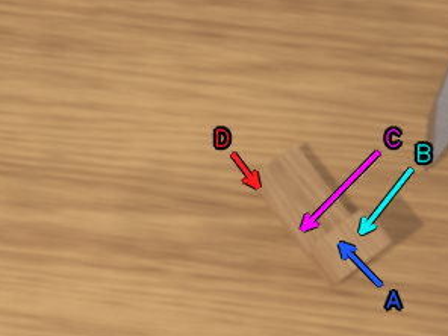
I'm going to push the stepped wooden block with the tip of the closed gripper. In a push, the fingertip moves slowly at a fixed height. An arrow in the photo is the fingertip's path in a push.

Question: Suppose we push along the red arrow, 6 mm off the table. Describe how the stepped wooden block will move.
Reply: It slides along with almost no turn.
